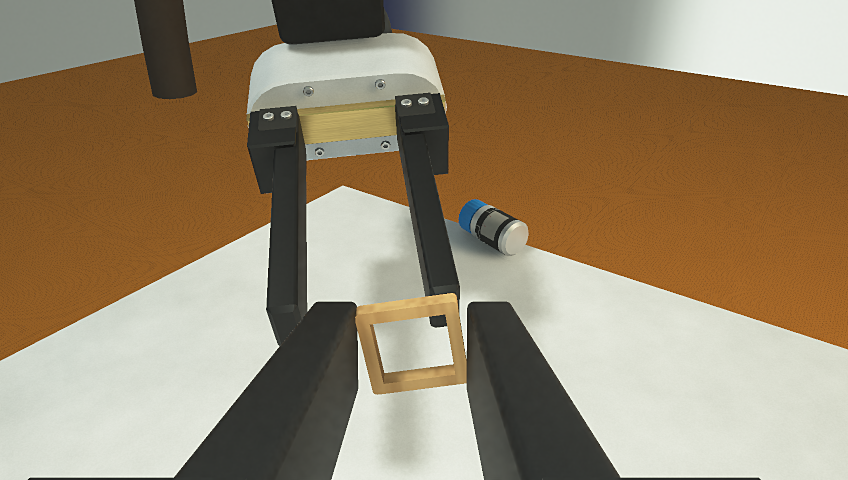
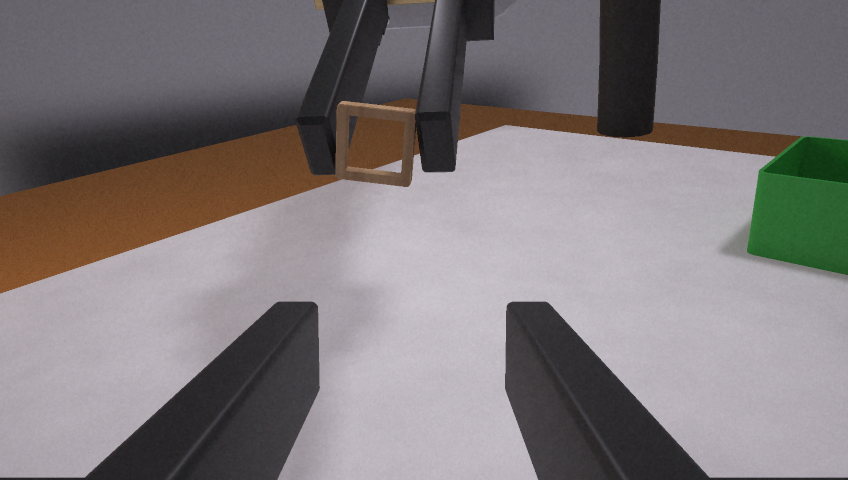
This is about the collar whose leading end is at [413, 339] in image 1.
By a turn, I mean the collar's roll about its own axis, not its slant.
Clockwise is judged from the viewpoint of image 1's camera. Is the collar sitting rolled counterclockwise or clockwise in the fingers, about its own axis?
counterclockwise
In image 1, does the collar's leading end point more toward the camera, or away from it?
away
